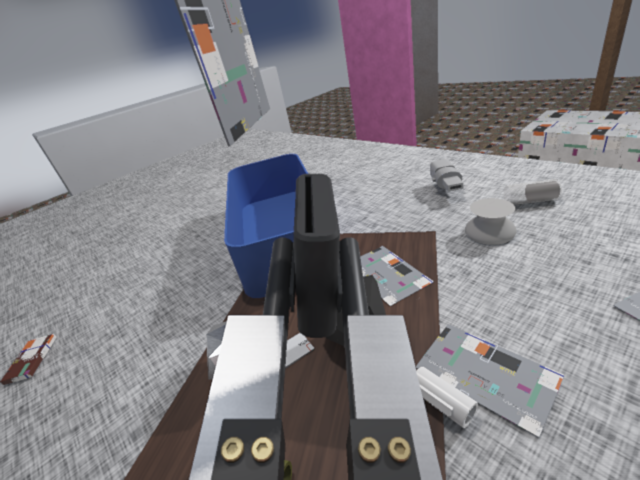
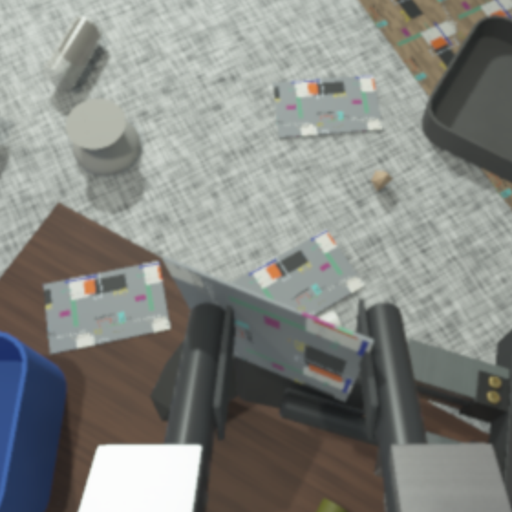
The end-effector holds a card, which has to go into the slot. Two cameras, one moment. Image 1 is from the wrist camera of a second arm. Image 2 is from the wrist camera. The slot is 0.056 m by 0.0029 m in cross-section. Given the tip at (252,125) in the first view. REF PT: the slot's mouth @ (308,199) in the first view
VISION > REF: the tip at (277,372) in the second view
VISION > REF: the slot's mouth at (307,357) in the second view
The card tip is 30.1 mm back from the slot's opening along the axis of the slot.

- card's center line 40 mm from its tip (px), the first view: (216,12)
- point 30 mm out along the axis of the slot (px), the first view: (307,130)
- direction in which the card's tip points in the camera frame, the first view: [0.22, 0.83, 0.52]
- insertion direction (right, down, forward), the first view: [0.00, 0.85, 0.53]
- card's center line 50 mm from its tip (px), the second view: (272,337)
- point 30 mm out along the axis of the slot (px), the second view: (312,324)
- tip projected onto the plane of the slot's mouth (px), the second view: (274,401)
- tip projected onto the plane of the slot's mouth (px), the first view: (259,191)
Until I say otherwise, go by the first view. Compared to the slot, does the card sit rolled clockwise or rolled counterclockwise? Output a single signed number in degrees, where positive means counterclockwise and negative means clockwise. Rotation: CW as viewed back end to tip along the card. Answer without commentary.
-10
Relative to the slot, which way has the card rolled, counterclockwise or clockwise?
clockwise
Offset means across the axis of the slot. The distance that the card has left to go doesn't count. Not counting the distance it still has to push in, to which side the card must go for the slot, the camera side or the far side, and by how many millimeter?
To the camera side, 10.5 mm.
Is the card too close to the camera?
No.
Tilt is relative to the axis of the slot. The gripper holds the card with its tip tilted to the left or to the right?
The tip is tilted to the right.
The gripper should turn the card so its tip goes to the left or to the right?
So the tip goes to the left.
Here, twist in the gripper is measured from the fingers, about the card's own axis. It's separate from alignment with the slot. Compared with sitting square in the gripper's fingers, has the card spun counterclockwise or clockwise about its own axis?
clockwise
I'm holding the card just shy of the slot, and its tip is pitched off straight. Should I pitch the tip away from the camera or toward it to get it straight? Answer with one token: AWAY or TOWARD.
AWAY
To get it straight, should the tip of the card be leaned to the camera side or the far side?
Lean it 2° to the far side.
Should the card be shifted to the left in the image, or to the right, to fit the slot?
It should be shifted to the right.
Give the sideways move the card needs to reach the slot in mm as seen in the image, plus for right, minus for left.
+21.9 mm
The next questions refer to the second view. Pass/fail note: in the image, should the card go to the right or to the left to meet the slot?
To the right
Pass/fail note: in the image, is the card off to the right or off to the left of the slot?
Off to the left
